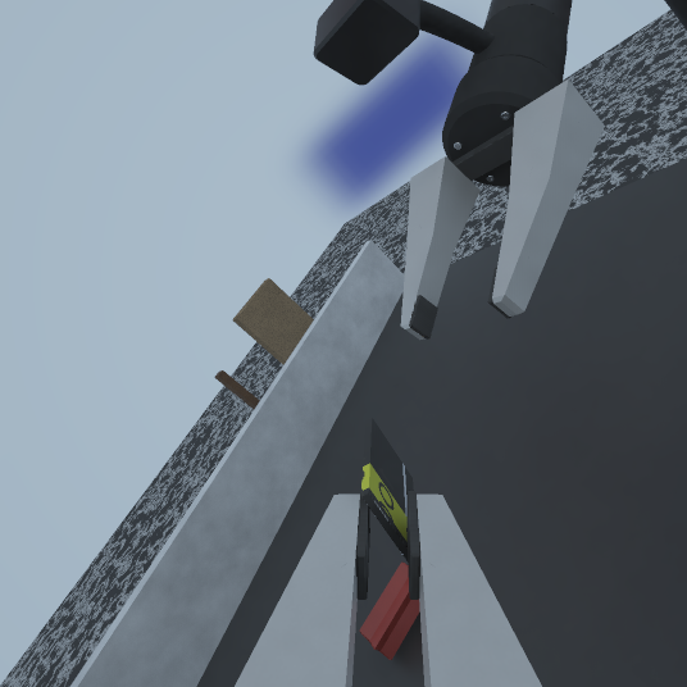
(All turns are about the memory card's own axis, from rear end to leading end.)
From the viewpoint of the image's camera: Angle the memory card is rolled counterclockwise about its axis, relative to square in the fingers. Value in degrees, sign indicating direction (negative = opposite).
+30
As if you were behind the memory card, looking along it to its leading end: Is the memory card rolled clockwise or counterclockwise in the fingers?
Counterclockwise
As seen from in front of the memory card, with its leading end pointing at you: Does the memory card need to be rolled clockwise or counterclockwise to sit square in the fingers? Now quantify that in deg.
30° counterclockwise
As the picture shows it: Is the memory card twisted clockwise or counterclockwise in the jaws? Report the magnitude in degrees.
30° counterclockwise
